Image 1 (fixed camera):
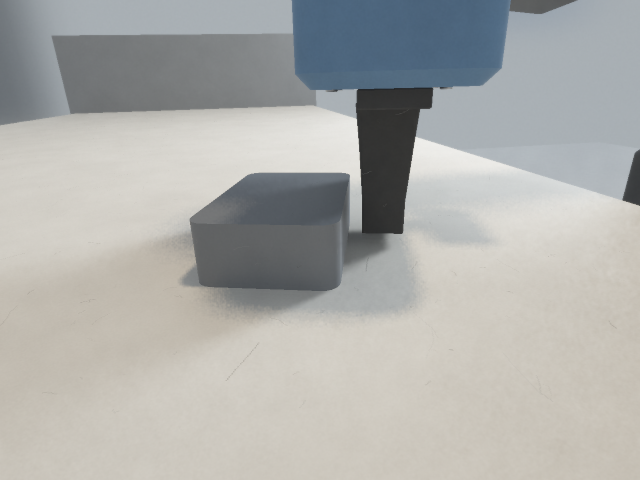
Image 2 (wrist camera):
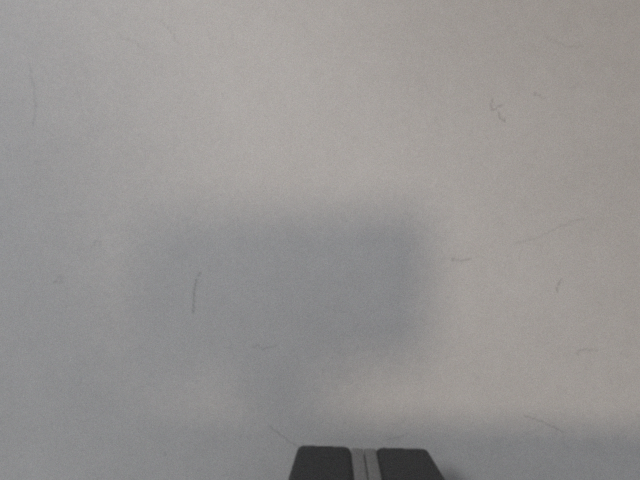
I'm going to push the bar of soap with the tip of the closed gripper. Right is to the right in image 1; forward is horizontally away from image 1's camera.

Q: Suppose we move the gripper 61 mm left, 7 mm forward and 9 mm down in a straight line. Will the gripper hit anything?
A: Yes.
